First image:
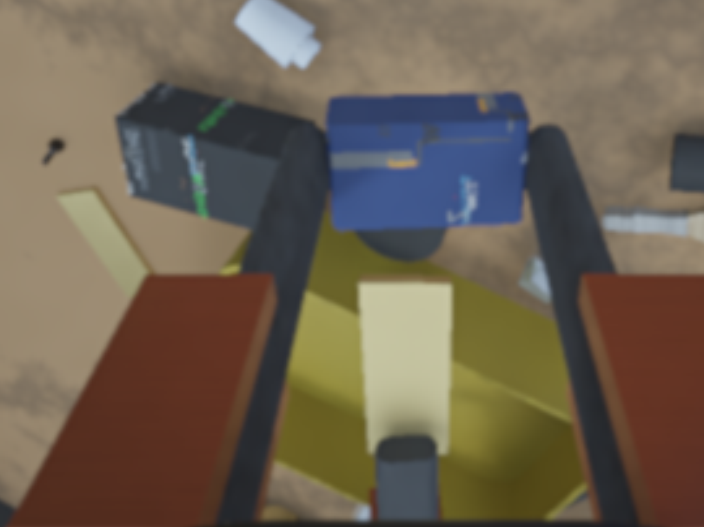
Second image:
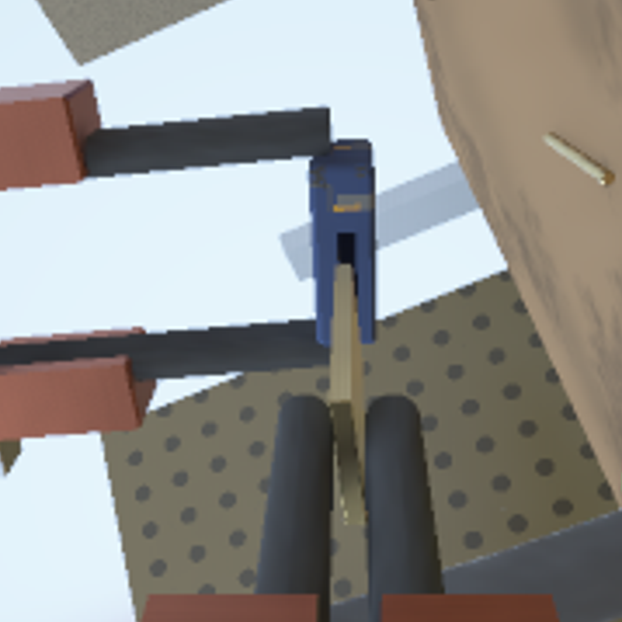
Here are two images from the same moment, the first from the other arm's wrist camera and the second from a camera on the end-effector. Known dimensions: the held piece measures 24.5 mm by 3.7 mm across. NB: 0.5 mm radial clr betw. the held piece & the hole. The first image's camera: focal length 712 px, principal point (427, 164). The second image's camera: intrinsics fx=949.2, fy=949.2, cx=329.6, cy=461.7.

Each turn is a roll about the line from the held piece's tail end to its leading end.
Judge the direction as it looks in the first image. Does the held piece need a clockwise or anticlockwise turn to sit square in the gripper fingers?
anticlockwise

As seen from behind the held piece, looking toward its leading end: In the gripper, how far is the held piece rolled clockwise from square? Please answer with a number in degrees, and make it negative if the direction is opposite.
-6

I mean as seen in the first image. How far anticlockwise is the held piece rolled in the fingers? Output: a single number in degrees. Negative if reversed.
-6
